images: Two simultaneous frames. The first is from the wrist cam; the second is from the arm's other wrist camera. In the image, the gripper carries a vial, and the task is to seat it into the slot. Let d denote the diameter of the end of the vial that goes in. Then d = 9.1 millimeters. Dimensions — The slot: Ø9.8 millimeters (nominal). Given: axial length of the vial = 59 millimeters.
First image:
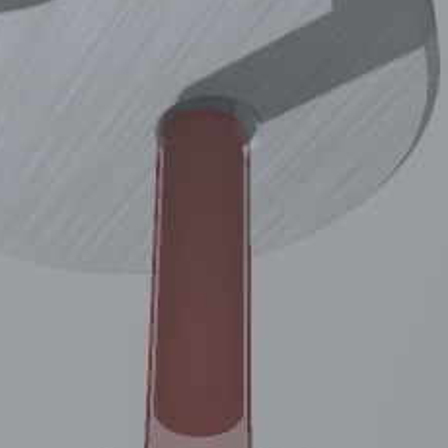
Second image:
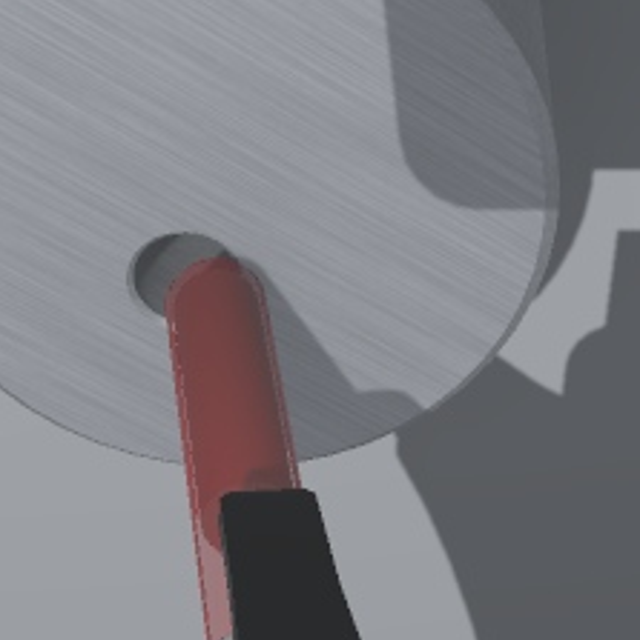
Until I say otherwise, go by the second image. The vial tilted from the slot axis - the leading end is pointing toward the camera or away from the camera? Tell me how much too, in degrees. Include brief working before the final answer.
Leading end at (214, 297)
20 mm back along its center line: (234, 426)
If it were straight, that would be at (202, 436)
The difference has a component of 11.3 px toward the camera
At about 9.35 px/mm, that's 11.3 / 9.35 = 1.2 mm
Its back end leans asin(1.2 / 20) = 3° that way, so its leading end points away from the camera
So: away, 3°

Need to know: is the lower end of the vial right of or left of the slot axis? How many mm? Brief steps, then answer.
Leading end at (214, 297), slot at (185, 282)
Gap along the axis ≈ 3.0 mm
Pushed straight in, it lands at (216, 278)
Its miss has a component of 29.8 px right
Scale that way ≈ 10.96 px/mm
Offset = 29.8 / 10.96 = 2.7 mm
So: right, 2.7 mm

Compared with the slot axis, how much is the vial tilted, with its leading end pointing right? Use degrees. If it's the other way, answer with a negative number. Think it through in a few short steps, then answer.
Leading end at (214, 297)
20 mm back along its center line: (234, 426)
If it were straight, that would be at (202, 436)
The difference has a component of 31.5 px right
At about 11.98 px/mm, that's 31.5 / 11.98 = 2.6 mm
Its back end leans asin(2.6 / 20) = 7° that way, so its leading end points left
So: -7

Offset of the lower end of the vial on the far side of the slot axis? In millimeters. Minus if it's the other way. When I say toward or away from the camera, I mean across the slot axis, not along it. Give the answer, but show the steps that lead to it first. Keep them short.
The second image: leading end at (214, 297), slot at (185, 282)
The first image: leading end at (203, 138), slot at (209, 131)
Let g be the gap along the axis, d the offset away from the second image's camera, and s the offset to the right in the second image
s ≈ 2.7 mm
In the second image it looks 1.0 mm out along the axis: 0.57 g + 0.82 d - 0.01 s = 1.0
In the first image it looks 0.7 mm out along the axis: 0.79 g + 0.05 d - 0.62 s = 0.7
Solving: g = 3.1 mm, d = -0.9 mm
So: -0.9
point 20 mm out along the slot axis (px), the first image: (218, 301)
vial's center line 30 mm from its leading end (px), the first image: (199, 386)
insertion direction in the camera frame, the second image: [0.04, -0.70, 0.71]
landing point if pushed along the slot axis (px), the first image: (202, 113)

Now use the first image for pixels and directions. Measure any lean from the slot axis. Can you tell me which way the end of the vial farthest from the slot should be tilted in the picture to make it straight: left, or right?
Right
